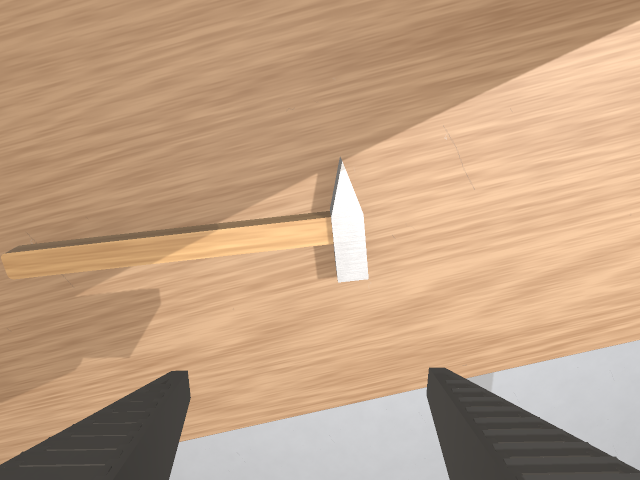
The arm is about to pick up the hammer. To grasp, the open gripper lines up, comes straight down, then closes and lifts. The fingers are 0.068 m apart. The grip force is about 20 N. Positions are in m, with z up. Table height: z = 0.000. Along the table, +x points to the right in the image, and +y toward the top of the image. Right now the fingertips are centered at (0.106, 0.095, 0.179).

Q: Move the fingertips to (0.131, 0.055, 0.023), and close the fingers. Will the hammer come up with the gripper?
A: No

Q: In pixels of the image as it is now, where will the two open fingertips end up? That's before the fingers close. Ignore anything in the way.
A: (296, 282) and (401, 281)
